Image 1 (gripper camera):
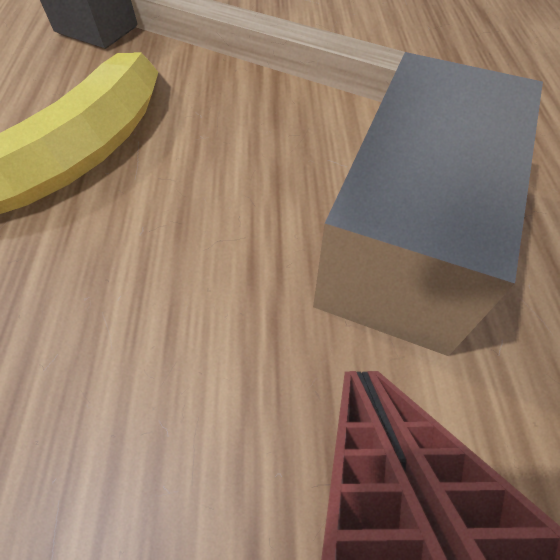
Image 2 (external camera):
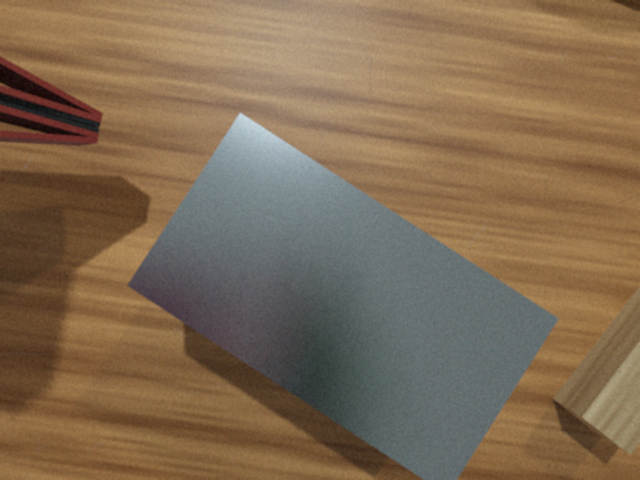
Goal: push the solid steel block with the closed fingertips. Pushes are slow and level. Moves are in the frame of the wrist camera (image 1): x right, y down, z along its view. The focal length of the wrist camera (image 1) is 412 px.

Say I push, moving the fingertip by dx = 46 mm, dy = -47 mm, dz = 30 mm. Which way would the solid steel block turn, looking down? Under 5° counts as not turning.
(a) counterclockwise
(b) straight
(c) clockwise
a
